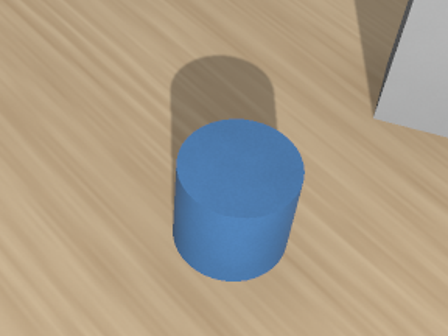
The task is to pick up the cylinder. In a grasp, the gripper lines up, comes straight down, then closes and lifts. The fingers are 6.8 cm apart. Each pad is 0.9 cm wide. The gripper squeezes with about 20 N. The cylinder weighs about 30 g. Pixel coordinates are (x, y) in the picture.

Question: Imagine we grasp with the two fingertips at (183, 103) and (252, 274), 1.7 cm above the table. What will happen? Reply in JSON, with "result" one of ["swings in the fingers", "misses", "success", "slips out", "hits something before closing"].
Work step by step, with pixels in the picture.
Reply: Way in: clear.
The fingers overlap it by 1.6 cm from their tips.
Width at the pads: 3.5 cm
Once gripped, the pads press on it head-on.
Weight: about 30 g
Center of mass: (234, 201), 0.4 cm horizontally from the middle of where it's gripped
The pads can hold that.
Answer: {"result": "success"}
